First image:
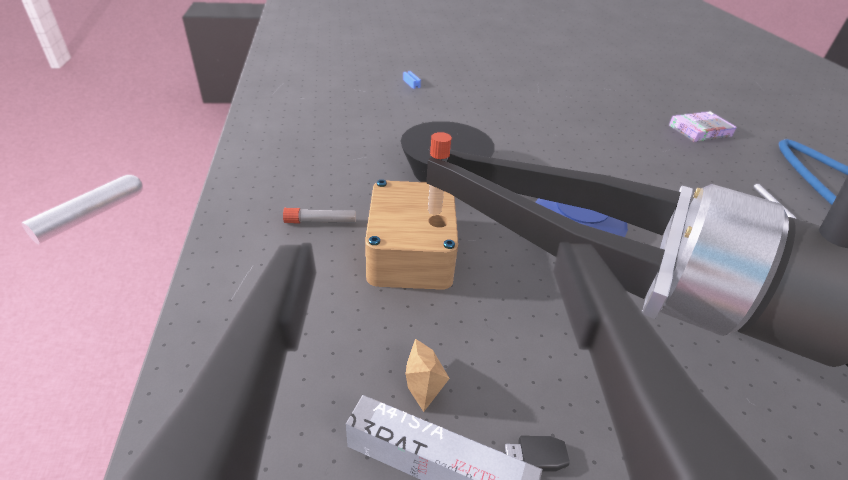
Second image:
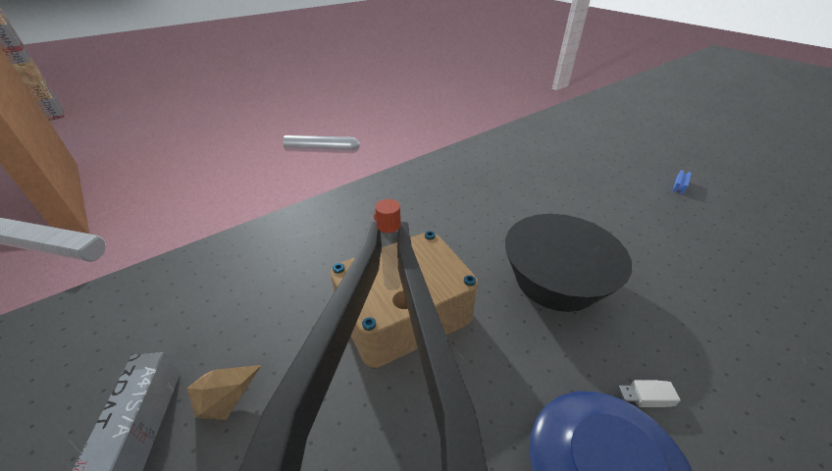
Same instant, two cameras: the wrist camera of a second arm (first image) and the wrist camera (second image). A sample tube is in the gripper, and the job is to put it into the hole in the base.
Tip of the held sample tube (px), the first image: (434, 211)
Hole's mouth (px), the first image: (438, 221)
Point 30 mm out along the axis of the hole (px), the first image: (442, 180)
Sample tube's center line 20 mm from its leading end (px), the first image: (437, 182)
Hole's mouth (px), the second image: (404, 299)
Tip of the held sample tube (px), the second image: (392, 284)
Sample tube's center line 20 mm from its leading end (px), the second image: (390, 255)
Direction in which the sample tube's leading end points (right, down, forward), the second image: [0.00, 0.76, 0.65]
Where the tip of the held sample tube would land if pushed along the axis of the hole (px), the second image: (393, 299)
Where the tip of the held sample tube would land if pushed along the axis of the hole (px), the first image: (433, 225)
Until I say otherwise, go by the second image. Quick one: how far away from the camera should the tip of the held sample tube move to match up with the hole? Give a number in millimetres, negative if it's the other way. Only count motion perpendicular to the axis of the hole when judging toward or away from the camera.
-0.9
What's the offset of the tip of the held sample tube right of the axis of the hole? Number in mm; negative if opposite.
-5.7
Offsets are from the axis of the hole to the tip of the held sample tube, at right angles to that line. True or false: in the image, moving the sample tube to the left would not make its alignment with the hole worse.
False
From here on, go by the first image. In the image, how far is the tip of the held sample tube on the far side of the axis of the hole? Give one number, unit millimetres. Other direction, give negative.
-5.1
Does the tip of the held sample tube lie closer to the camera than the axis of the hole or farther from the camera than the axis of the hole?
Closer
